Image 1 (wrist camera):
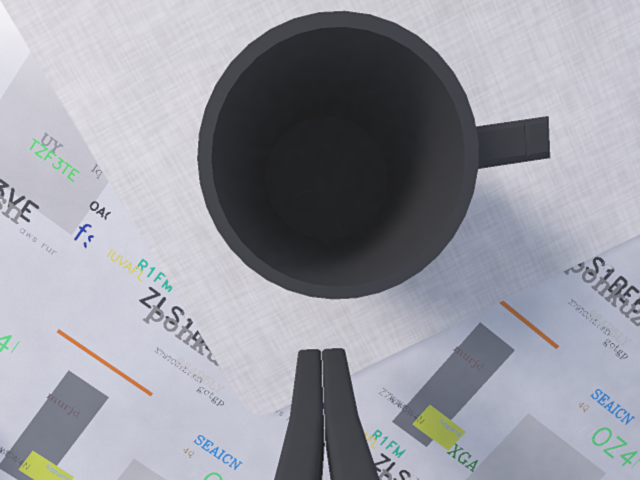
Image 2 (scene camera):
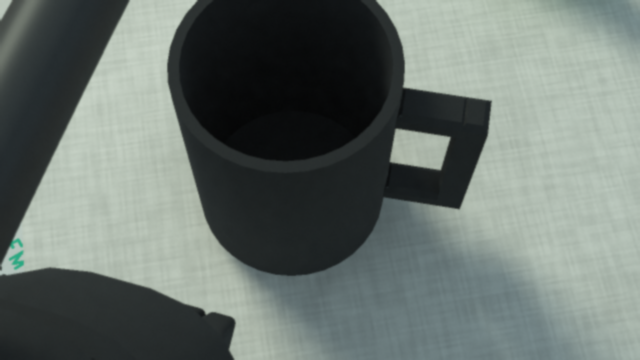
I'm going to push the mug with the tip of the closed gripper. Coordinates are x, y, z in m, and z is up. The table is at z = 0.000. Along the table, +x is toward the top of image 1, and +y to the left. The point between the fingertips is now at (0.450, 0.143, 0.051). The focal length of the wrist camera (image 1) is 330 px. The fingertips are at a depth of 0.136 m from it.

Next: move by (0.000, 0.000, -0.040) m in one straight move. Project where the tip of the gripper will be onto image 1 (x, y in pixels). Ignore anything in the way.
(320, 327)

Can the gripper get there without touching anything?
Yes

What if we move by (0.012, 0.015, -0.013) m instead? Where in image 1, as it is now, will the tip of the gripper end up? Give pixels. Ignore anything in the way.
(288, 327)

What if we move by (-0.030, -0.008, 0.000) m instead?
(340, 433)
